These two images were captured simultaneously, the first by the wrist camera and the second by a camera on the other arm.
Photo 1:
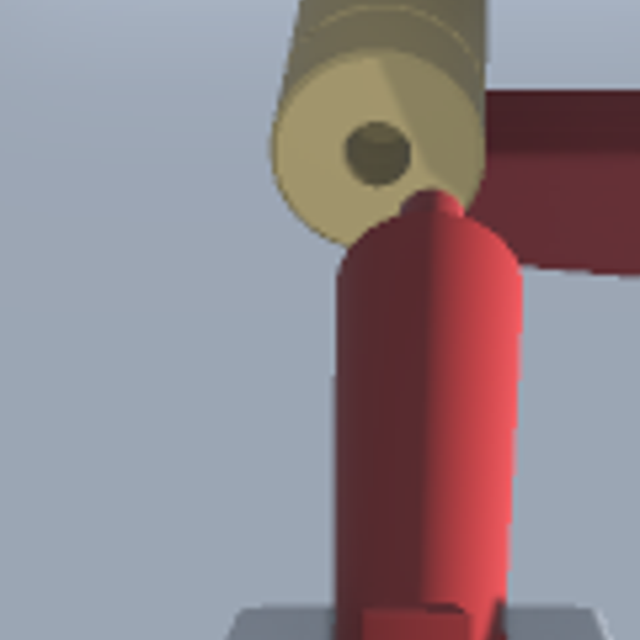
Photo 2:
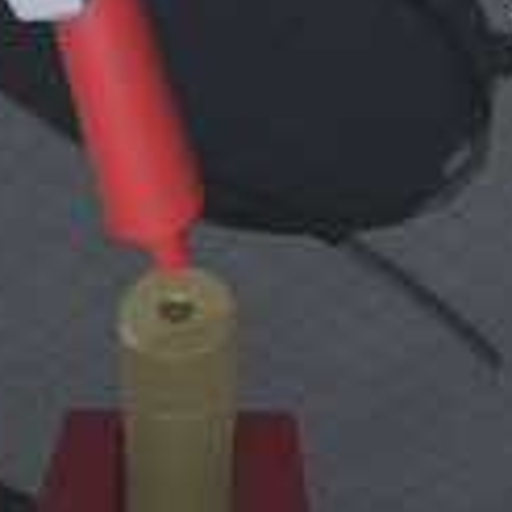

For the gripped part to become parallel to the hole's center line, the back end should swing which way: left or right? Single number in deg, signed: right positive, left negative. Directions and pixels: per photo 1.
-1

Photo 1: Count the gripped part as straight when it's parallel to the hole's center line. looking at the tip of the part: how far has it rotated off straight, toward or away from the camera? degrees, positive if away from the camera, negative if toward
-12°

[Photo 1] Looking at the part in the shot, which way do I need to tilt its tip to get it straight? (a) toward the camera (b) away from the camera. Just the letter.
b

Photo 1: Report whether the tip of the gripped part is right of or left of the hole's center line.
right

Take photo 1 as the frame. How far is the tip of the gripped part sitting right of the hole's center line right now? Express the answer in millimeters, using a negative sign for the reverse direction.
3.3
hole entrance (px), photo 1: (377, 154)
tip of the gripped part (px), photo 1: (431, 211)
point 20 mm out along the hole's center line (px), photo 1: (361, 287)
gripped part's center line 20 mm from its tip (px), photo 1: (424, 437)
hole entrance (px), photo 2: (176, 307)
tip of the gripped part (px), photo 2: (172, 261)
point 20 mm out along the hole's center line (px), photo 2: (172, 155)
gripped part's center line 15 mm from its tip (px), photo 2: (136, 141)
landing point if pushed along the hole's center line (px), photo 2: (174, 333)
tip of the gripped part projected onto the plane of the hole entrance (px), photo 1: (435, 151)

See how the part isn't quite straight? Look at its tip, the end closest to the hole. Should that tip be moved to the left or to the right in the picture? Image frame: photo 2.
Left
